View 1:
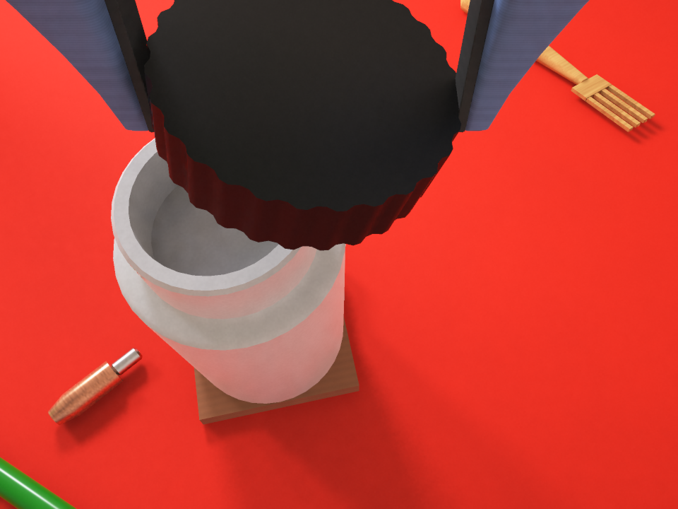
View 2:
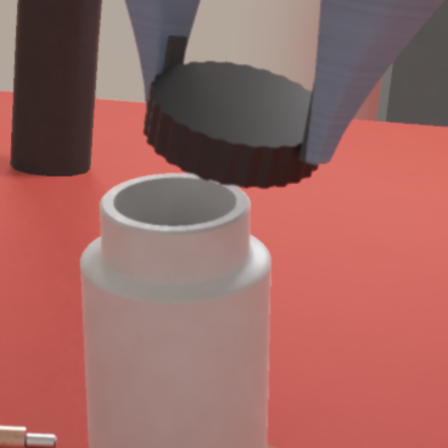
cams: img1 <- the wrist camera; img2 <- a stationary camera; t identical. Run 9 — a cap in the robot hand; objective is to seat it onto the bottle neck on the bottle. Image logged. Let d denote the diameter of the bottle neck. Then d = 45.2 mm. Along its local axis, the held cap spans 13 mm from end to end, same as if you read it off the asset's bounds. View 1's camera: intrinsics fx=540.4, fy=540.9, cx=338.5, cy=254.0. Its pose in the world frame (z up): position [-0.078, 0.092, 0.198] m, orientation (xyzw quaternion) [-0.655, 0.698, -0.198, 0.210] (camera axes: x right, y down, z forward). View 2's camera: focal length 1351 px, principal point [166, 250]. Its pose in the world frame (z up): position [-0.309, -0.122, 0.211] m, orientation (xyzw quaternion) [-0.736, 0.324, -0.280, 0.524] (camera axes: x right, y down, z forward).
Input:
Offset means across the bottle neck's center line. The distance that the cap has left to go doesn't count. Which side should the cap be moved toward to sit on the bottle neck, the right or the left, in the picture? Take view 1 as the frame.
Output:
left

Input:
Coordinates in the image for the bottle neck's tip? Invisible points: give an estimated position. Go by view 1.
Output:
[214, 197]

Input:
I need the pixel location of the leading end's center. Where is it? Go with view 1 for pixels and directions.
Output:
[300, 123]

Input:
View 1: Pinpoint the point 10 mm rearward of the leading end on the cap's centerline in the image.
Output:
[310, 84]

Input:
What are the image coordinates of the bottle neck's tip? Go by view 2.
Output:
[174, 200]

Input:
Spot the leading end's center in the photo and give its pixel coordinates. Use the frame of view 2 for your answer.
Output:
[231, 142]

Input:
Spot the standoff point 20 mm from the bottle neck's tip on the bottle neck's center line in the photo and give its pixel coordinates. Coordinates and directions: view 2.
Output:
[174, 137]

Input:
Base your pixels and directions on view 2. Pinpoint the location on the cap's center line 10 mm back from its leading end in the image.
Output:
[238, 110]

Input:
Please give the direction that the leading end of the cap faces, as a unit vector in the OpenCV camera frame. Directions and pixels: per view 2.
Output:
[-0.16, 0.83, 0.53]

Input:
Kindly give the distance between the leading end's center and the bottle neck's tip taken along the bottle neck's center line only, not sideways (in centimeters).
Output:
2.32

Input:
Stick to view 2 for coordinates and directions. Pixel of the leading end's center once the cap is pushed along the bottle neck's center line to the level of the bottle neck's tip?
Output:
[231, 216]

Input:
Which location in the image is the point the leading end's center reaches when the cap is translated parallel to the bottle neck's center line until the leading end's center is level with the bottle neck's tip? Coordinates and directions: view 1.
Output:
[307, 189]
